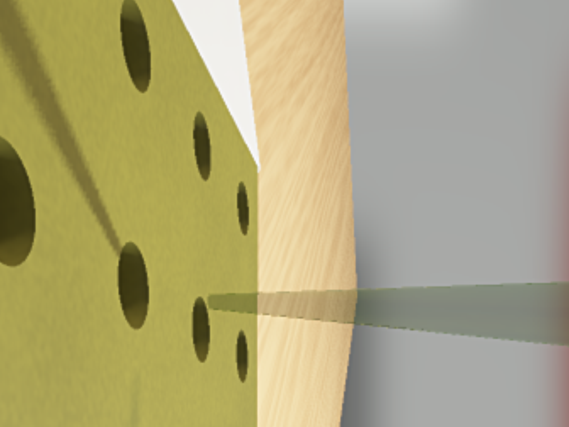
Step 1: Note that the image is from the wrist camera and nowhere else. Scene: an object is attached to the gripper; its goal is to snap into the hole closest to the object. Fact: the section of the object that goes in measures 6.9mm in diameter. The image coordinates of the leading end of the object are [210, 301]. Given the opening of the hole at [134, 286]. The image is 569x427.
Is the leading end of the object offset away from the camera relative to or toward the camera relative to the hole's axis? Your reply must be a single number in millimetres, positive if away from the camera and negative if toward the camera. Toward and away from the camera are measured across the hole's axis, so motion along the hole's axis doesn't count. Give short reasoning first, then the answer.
Tip at [210, 301], hole at [134, 286]
Gap along the axis ≈ 6.5 mm
Pushed straight in, it lands at [139, 301]
Its miss has a component of 4.5 px away from the camera
Scale that way ≈ 3.9 px/mm
Offset = 4.5 / 3.9 = 1.2 mm
Answer: 1.2

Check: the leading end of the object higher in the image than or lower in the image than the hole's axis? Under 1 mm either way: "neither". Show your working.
Tip at [210, 301], hole at [134, 286]
Gap along the axis ≈ 6.5 mm
Pushed straight in, it lands at [139, 301]
Its miss has a component of 15.7 px down in the image
Scale that way ≈ 11.3 px/mm
Offset = 15.7 / 11.3 = 1.4 mm
Answer: lower

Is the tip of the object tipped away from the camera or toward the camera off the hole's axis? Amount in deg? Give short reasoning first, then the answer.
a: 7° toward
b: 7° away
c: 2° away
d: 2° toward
If it were straight, the object would be seen about 75° from end-on
It's seen about 68° from end-on
Its rear end leans 75 - 68 = 7° toward the camera, so its tip points away from the camera
Answer: b

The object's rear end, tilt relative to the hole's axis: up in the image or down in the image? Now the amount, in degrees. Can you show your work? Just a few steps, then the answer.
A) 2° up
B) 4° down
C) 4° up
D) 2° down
Tip at [210, 301]
30 mm back along its center line: [542, 313]
If it were straight, that would be at [538, 301]
The difference has a component of 10.7 px down in the image
At about 11.44 px/mm, that's 10.7 / 11.44 = 0.9 mm
Its rear end leans asin(0.9 / 30) = 2° that way, so its tip points up in the image
Answer: D

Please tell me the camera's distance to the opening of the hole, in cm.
7.5 cm

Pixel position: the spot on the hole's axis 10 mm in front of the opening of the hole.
[245, 286]

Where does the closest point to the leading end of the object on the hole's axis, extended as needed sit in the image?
[206, 286]

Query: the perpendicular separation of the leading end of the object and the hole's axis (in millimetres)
1.8 mm
